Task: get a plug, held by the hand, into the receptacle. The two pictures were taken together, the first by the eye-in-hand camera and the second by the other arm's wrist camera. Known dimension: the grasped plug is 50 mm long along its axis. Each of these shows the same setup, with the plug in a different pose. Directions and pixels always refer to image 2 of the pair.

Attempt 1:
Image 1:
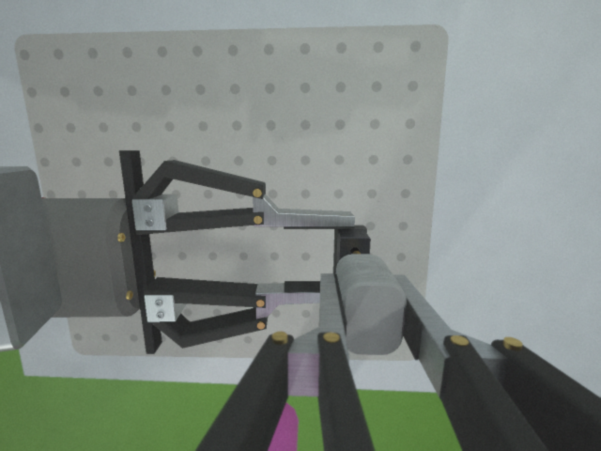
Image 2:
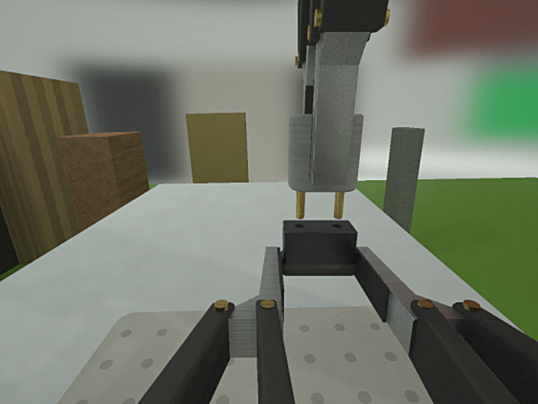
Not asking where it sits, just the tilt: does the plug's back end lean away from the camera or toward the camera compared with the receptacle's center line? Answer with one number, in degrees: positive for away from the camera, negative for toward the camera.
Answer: 0

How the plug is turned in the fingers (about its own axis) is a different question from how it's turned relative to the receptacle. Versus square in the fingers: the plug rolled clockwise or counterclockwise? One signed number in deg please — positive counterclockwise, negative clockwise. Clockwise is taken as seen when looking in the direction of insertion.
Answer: 0

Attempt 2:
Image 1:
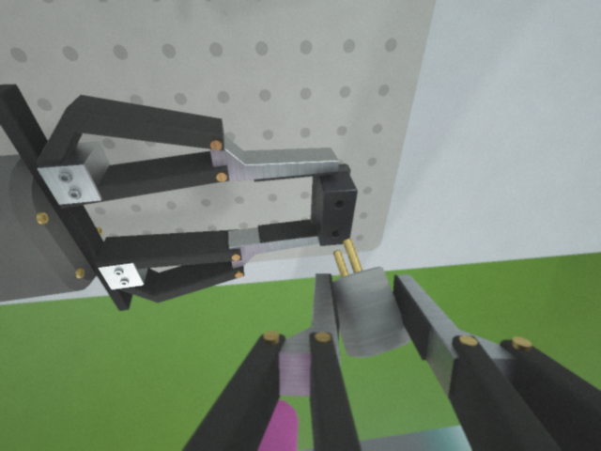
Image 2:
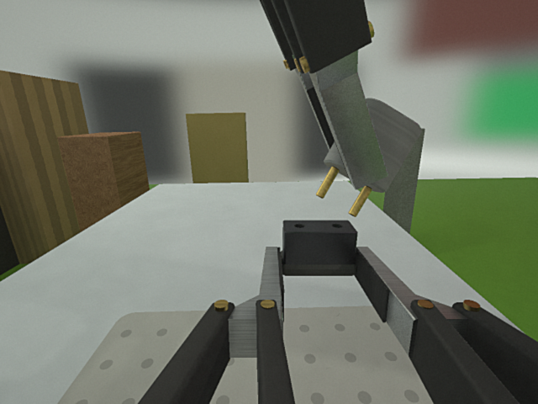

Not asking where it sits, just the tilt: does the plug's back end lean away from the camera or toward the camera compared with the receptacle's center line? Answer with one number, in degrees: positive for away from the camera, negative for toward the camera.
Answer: 18

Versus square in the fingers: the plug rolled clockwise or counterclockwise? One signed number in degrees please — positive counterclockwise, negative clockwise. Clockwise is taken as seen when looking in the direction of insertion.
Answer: -10

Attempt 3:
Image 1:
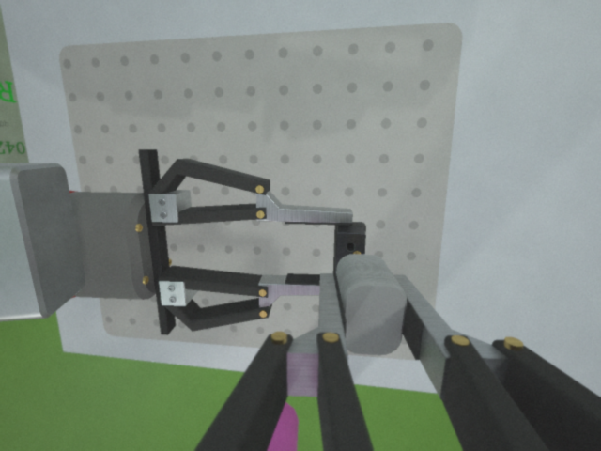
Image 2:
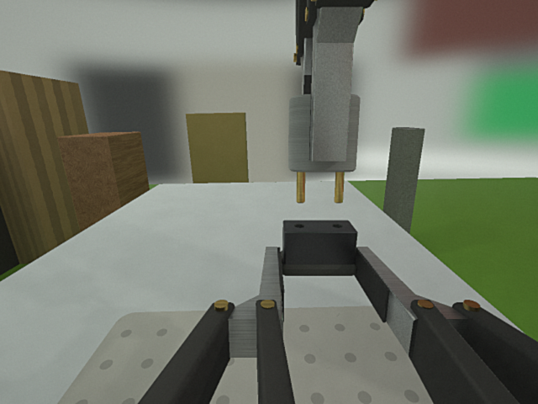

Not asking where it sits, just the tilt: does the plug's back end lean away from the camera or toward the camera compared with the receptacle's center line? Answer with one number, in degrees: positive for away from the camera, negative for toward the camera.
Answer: 5

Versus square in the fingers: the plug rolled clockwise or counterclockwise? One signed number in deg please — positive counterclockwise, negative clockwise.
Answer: -2
